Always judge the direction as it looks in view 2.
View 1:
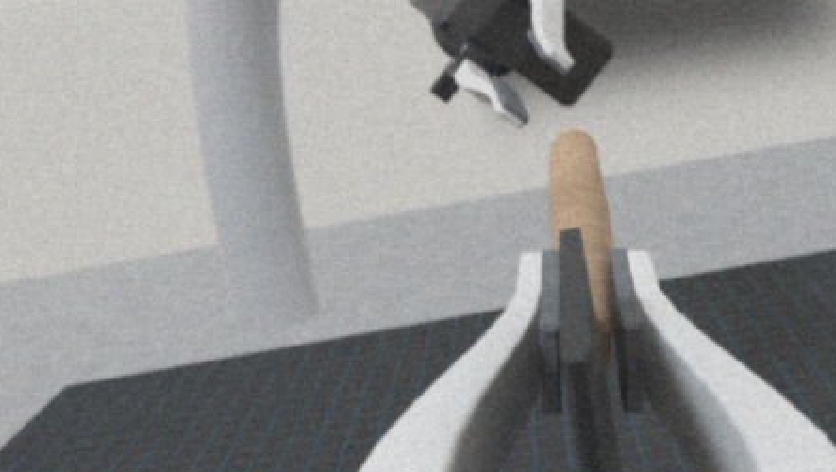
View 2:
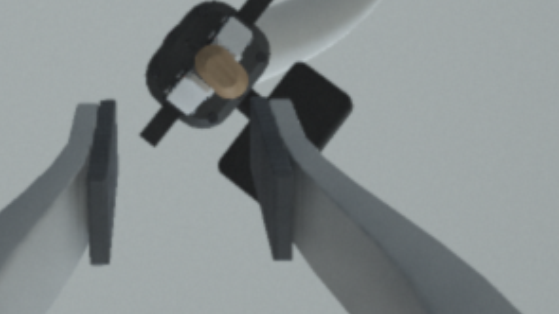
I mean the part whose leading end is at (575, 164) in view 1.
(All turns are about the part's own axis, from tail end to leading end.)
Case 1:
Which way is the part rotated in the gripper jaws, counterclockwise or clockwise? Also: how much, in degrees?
clockwise, 8°
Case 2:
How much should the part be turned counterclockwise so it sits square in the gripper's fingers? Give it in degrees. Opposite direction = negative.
8
